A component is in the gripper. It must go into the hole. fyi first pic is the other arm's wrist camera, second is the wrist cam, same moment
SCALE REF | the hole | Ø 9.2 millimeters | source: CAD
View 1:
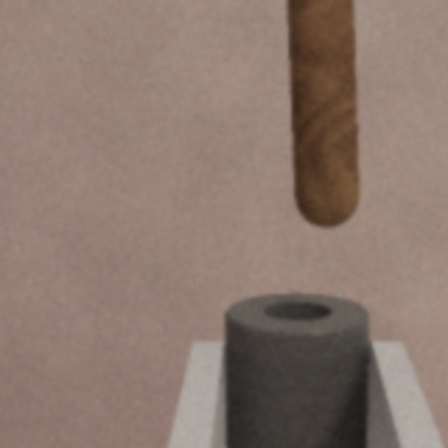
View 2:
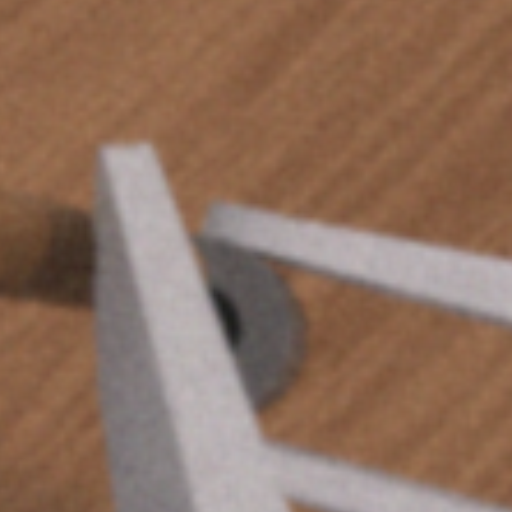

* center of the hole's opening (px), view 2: (197, 328)
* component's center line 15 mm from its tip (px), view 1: (324, 110)
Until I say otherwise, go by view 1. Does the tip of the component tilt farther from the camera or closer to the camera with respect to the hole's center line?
closer
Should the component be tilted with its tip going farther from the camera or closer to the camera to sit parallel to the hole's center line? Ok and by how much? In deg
9 deg farther
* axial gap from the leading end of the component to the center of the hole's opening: 10.7 mm
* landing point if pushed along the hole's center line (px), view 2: (187, 285)
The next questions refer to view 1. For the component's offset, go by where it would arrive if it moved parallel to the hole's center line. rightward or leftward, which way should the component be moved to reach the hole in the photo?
leftward
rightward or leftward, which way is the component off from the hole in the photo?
rightward
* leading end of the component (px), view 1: (328, 227)
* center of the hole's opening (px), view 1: (297, 311)
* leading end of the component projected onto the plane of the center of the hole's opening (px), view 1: (326, 306)
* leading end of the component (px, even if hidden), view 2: (174, 279)
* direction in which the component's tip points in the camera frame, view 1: [0.04, 0.98, 0.18]
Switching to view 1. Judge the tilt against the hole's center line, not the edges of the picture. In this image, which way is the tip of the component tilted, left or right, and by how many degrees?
Right, 3 degrees
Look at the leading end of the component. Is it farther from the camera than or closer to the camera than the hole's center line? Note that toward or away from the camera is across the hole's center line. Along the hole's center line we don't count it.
farther
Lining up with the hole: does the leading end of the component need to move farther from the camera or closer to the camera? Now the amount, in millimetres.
2.3 mm closer
